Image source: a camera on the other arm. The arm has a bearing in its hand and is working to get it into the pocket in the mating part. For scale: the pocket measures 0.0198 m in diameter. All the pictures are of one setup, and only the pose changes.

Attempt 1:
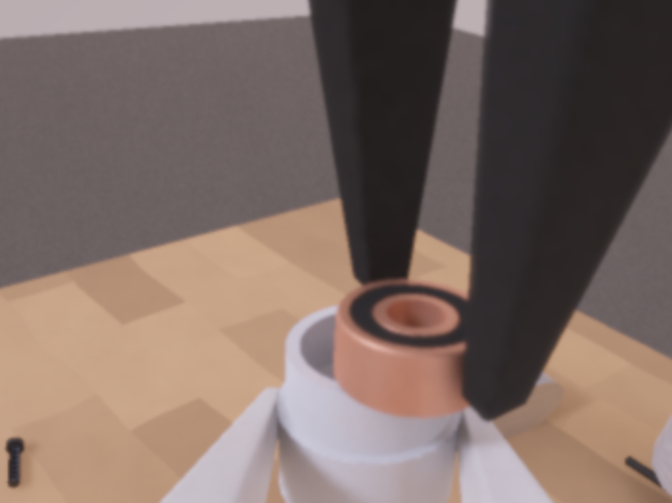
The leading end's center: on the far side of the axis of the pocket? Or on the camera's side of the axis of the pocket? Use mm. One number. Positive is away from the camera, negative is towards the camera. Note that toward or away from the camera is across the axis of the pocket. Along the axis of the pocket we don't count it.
-7
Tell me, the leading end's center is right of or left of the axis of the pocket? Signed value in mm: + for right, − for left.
5
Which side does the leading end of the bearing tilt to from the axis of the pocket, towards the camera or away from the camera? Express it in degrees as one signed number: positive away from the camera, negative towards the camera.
-2
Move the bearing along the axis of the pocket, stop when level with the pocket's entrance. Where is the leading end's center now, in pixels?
(409, 376)
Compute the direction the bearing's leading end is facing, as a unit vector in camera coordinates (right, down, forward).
[-0.06, 0.84, 0.54]
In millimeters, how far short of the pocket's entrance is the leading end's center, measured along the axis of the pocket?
1 mm

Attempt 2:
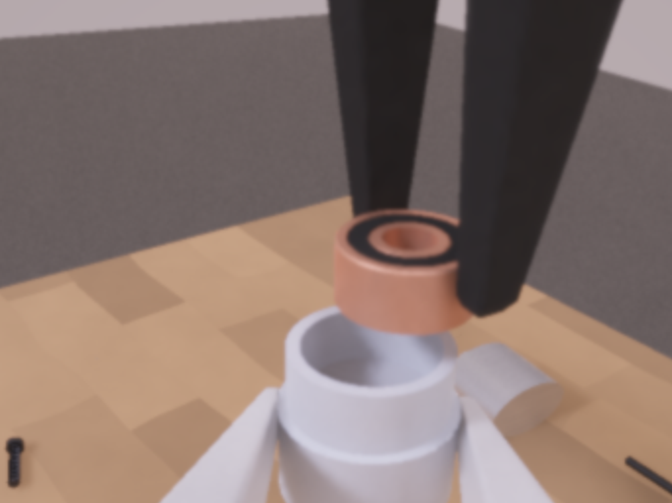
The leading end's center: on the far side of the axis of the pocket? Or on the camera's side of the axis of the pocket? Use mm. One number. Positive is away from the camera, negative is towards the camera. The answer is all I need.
3
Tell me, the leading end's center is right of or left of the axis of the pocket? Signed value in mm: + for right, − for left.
4
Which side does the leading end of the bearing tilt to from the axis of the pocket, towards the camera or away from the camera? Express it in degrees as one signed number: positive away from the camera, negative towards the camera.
0
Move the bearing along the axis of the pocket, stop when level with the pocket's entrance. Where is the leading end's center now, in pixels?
(402, 333)
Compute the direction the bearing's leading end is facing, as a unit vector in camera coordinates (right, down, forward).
[-0.03, 0.83, 0.56]
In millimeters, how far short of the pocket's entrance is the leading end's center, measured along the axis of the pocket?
6 mm
